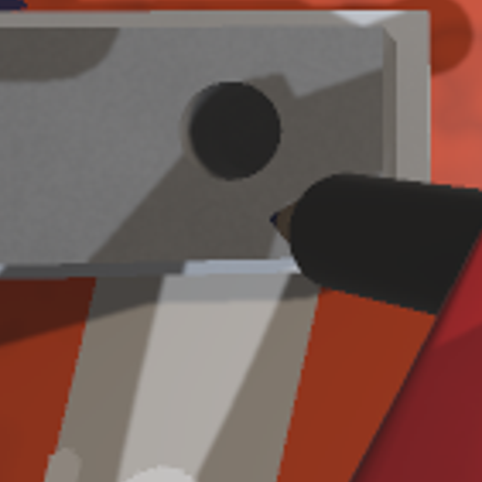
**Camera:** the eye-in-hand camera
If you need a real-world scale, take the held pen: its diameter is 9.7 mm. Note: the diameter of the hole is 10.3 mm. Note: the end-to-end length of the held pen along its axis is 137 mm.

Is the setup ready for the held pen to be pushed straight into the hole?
No. Tilt the held pen's tail end 29° left and 2° up in the image, pivoting on its leading end. Shift the held pen 7.5 mm left and 7.9 mm up in the image. Then slide it straight in.

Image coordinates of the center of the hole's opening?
x=230, y=130

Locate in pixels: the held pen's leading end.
x=275, y=218

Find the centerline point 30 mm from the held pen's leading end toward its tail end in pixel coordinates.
x=433, y=248

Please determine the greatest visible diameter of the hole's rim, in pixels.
102 px

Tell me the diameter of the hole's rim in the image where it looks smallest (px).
98 px

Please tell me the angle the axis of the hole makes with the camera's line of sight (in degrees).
8°

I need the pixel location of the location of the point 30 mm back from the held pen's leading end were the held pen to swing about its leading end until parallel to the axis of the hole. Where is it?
x=229, y=238

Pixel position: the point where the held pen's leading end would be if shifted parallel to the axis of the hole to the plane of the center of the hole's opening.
x=304, y=206
